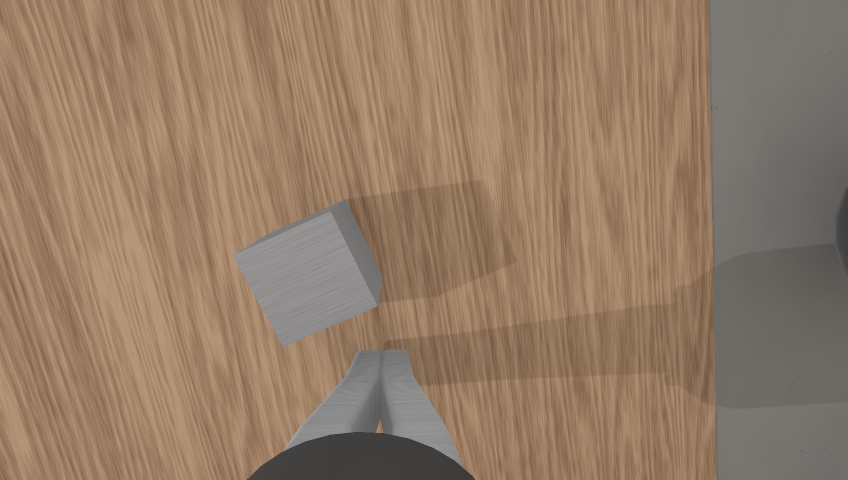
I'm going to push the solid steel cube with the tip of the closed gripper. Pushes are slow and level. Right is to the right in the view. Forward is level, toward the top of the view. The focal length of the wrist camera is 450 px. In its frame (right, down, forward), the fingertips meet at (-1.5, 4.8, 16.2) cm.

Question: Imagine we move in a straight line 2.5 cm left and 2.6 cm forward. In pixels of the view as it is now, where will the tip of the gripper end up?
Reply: (310, 305)

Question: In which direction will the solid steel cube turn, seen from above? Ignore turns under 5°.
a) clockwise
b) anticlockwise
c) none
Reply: a

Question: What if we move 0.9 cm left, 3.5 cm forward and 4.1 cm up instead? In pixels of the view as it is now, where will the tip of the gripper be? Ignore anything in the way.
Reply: (336, 328)

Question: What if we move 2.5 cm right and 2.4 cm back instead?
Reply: (450, 430)
